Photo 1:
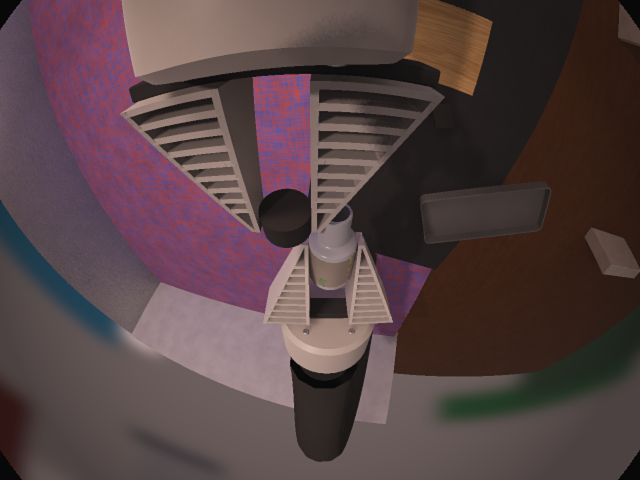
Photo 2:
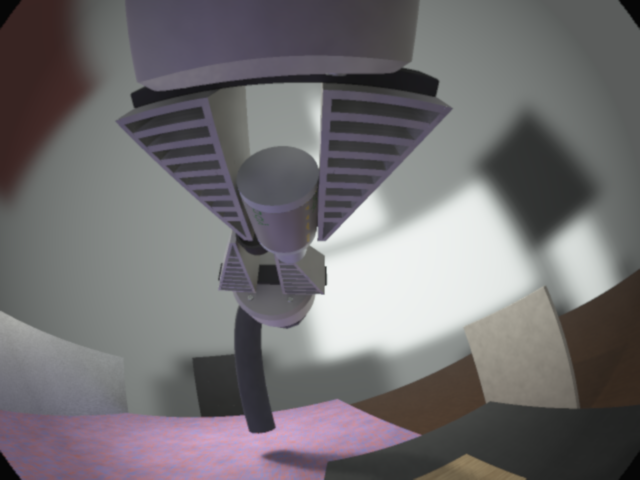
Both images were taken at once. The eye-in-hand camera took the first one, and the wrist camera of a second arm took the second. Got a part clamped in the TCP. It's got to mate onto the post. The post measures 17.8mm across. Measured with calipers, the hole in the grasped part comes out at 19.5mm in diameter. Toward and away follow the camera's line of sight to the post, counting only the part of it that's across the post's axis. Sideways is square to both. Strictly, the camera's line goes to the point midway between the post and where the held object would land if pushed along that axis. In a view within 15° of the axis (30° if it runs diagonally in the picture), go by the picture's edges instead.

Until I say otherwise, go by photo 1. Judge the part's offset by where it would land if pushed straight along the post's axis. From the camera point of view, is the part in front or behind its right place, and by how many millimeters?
In front, 12 mm
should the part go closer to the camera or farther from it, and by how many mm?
farther from the camera, 12 mm
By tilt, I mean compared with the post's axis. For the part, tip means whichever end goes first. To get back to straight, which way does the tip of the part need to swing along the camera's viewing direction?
Toward the camera
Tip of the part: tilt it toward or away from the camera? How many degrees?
Toward, 9°
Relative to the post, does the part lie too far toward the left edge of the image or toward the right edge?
It lies too far toward the left edge.
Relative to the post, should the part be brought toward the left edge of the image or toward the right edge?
It should be brought toward the right edge.
